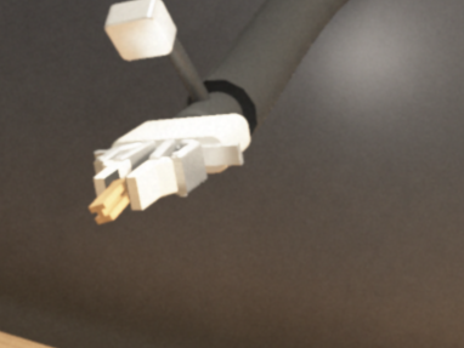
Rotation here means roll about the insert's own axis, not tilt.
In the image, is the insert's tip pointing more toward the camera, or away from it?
toward
